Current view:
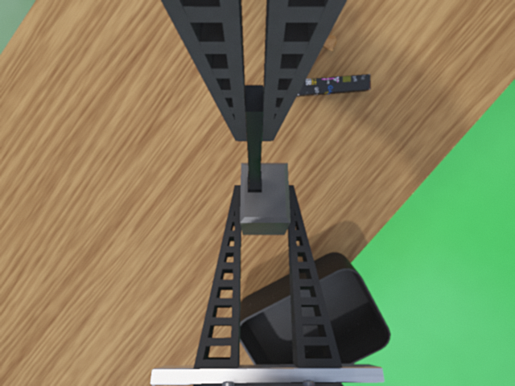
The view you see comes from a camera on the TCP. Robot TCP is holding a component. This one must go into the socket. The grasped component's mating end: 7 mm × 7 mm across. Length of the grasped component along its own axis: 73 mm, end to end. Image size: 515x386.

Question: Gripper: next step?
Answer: It's lined up and straight, so slide it straight in.

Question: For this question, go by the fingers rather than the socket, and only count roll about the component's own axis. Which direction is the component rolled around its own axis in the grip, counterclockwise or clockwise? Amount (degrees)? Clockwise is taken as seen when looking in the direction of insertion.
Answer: 0°

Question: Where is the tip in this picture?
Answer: [254, 183]

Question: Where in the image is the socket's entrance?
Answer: [254, 185]

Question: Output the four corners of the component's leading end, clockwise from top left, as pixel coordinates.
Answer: [248, 177], [261, 177], [261, 189], [247, 189]

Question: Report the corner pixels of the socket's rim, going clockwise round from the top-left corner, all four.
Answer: [247, 179], [261, 179], [262, 192], [247, 192]

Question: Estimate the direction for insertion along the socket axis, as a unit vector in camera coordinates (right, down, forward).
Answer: [-0.01, 0.33, 0.94]

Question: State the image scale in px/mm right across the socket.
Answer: 1.8

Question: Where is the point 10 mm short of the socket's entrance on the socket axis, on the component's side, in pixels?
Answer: [254, 178]

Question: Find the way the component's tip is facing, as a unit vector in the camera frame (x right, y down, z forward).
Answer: [-0.01, 0.33, 0.94]

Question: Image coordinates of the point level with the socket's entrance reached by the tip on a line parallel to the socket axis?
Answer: [254, 185]
